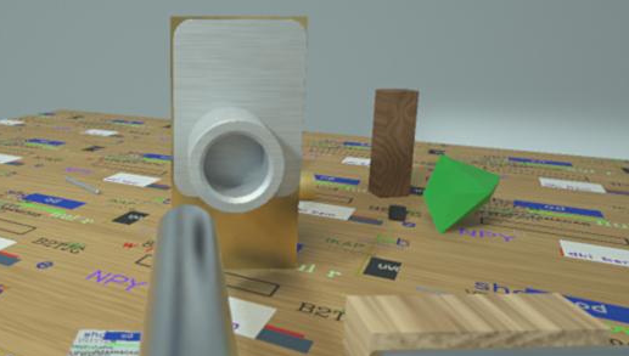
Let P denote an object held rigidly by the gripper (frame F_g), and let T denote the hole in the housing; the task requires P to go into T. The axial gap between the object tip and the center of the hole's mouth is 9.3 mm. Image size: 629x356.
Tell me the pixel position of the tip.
(186, 234)

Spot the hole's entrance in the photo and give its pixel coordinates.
(236, 167)

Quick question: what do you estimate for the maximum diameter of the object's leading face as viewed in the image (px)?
62

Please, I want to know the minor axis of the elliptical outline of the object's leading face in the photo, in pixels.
58

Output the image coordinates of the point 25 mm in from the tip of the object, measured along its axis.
(186, 256)

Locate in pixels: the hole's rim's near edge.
(231, 135)

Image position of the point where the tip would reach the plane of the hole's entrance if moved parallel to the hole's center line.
(186, 227)

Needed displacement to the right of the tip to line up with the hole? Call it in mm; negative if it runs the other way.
+27.5

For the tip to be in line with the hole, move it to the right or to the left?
right

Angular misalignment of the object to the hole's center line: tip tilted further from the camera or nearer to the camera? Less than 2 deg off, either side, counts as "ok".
ok

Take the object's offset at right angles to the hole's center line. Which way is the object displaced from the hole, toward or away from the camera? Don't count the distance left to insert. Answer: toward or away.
away

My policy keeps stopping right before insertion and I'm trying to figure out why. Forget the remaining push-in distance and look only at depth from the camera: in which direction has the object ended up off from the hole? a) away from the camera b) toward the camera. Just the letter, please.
a
